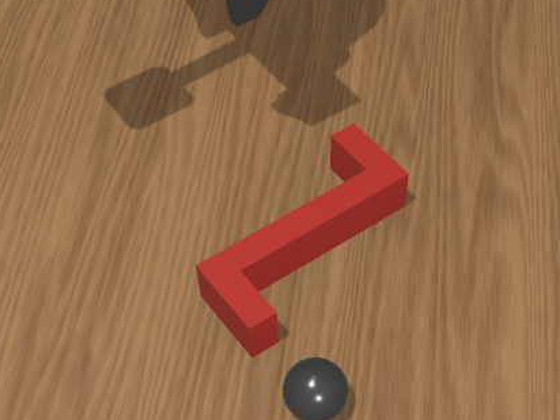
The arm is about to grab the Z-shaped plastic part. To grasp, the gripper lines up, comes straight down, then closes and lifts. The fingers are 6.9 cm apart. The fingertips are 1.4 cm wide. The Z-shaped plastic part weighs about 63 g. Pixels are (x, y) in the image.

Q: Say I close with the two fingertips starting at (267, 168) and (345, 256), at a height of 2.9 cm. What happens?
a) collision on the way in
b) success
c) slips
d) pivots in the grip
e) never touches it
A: e
